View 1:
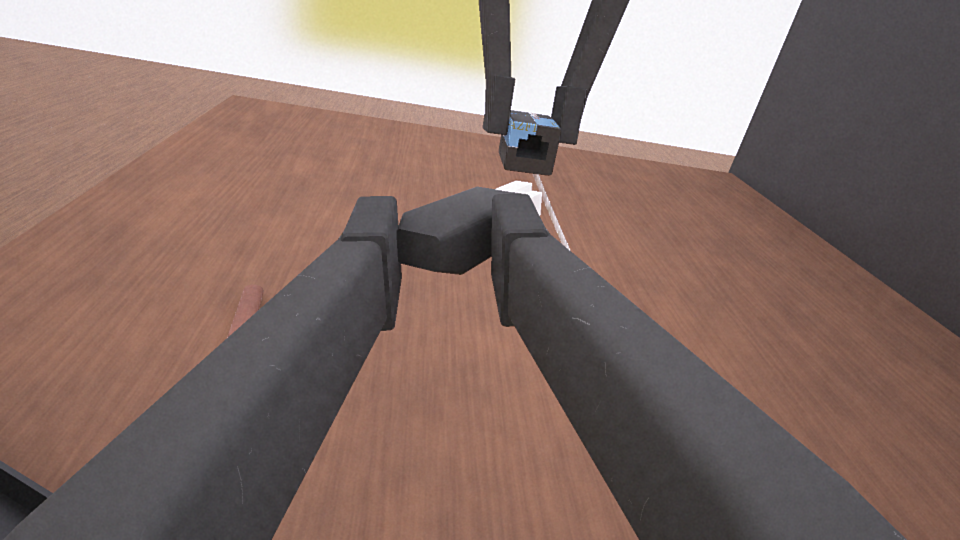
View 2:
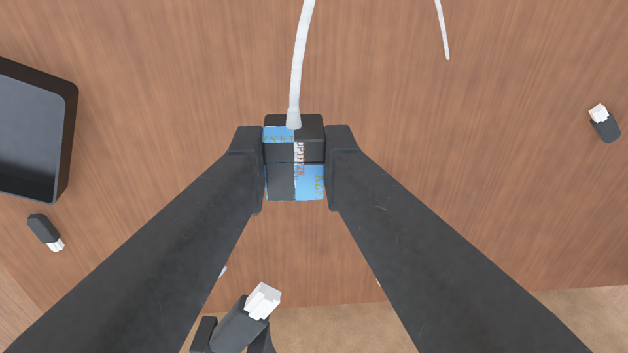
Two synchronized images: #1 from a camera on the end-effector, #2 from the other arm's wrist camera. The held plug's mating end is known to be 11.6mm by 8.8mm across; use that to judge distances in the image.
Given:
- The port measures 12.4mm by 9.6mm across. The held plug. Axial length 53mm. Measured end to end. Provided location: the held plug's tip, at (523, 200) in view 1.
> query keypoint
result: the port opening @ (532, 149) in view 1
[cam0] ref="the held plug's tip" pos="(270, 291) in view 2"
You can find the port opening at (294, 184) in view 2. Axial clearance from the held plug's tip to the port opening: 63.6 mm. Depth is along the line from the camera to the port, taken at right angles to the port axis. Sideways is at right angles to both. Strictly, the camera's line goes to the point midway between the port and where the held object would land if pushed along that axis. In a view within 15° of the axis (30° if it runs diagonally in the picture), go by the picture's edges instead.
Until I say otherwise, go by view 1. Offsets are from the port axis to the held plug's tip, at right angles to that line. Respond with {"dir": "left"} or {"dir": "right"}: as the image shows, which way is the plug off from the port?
{"dir": "left"}

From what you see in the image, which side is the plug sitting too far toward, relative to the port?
The left

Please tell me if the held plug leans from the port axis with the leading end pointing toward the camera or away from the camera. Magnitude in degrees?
away, 22 degrees

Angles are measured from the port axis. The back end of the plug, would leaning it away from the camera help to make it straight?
Yes

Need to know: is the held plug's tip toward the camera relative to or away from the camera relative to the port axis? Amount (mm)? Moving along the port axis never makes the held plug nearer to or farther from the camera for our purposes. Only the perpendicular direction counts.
toward, 8 mm

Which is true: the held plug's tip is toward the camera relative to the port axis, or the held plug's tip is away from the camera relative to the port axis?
toward

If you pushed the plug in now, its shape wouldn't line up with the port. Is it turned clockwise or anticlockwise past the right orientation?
It's turned anticlockwise past it.

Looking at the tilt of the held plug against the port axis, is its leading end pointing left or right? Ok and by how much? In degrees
right, 25 degrees

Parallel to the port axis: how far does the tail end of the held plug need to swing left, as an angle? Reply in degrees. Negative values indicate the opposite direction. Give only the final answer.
-25

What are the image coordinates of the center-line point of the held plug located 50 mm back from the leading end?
(425, 246)

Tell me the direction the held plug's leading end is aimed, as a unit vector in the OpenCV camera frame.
[0.48, -0.30, 0.82]

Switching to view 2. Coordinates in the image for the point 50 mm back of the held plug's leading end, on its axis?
(223, 344)

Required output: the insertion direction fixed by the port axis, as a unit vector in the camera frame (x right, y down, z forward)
[0.02, -0.82, -0.58]

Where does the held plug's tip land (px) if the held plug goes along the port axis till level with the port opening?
(260, 185)

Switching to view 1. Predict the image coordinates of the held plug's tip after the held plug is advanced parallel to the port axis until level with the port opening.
(501, 144)

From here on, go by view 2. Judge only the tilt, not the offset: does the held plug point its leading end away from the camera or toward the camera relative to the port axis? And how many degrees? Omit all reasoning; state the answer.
0 degrees
